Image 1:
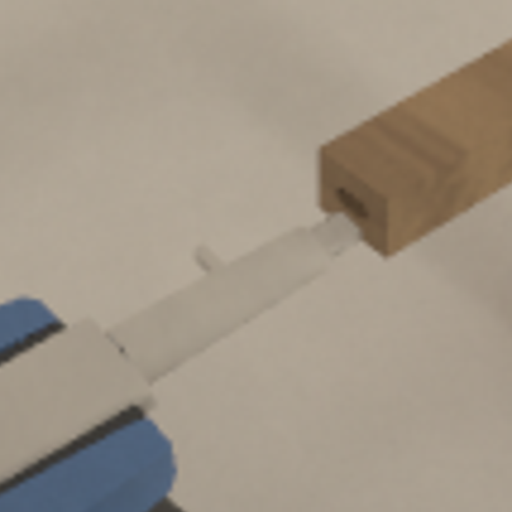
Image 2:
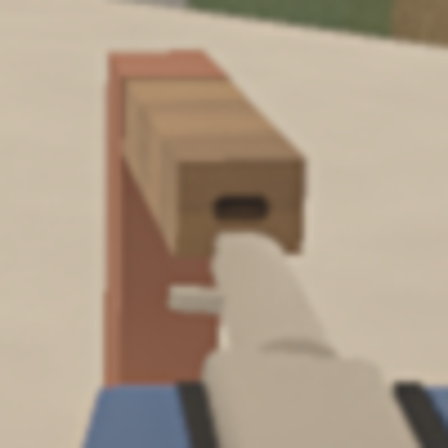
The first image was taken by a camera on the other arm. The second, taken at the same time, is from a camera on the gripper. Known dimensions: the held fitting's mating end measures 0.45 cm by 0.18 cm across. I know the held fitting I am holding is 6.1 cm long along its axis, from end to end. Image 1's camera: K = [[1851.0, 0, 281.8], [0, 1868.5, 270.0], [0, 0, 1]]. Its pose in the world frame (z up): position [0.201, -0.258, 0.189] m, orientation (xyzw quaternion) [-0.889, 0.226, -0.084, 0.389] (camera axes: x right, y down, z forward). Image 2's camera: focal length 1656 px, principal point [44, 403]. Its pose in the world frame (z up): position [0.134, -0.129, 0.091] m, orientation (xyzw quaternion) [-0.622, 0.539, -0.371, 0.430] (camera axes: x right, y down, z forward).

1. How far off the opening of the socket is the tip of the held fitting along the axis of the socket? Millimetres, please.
0.2 mm
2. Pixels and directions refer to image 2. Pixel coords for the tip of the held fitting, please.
[241, 243]
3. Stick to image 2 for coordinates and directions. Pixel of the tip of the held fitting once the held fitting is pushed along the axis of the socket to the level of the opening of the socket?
[240, 242]
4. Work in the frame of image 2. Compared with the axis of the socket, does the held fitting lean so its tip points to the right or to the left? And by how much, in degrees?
3 degrees right
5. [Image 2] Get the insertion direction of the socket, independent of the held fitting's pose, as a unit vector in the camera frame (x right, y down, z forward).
[-0.06, -0.35, 0.93]
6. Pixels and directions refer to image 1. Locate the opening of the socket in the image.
[352, 203]
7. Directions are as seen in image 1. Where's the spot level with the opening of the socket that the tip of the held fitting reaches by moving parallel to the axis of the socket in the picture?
[352, 224]
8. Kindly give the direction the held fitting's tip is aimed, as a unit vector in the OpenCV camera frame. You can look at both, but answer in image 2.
[-0.01, -0.41, 0.91]
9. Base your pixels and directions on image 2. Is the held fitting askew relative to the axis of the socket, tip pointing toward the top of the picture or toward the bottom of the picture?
Up
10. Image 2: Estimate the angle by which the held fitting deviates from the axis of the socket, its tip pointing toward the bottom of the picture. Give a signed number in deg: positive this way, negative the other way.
-3
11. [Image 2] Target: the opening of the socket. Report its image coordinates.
[241, 208]
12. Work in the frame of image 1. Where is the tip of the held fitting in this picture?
[351, 225]
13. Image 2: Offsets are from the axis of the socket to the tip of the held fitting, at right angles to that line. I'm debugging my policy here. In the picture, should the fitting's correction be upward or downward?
Upward
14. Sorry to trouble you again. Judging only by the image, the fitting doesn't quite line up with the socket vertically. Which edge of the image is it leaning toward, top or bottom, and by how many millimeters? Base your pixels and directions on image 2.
Bottom, 3.0 mm
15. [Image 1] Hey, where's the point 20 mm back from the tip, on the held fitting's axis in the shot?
[202, 313]
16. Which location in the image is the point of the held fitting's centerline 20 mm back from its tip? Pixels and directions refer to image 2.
[272, 327]
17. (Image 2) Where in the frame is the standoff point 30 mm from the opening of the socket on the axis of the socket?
[316, 313]
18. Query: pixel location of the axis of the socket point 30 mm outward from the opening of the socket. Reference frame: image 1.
[129, 333]
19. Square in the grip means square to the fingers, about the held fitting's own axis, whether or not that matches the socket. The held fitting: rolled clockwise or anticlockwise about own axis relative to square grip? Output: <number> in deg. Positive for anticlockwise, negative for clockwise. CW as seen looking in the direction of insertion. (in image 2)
-6
